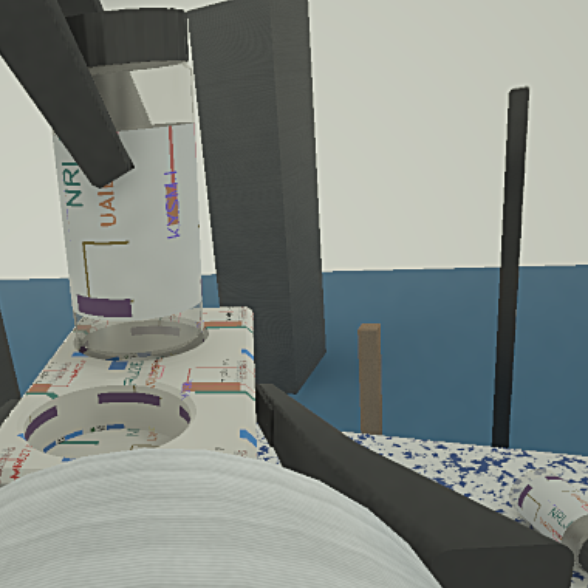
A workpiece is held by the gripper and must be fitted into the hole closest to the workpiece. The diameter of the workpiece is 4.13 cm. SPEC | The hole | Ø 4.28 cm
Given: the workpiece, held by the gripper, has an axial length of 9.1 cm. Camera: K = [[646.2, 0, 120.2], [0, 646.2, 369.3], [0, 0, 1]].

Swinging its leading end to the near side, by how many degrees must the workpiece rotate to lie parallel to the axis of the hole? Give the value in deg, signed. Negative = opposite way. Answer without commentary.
0
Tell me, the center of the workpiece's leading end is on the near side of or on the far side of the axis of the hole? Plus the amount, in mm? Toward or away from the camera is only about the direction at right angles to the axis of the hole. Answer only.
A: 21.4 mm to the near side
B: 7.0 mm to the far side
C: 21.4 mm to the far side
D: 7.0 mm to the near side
D
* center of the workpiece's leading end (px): [139, 335]
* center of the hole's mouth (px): [140, 336]
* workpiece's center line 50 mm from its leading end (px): [127, 176]
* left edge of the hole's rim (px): [77, 341]
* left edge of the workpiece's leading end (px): [83, 340]
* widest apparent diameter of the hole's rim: 127 px
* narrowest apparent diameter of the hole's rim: 42 px
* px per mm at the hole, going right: 3.0
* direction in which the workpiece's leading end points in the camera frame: [0.09, 0.92, 0.37]
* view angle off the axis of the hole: 71°
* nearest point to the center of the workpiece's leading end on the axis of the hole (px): [140, 329]
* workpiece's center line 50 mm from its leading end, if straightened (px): [127, 176]
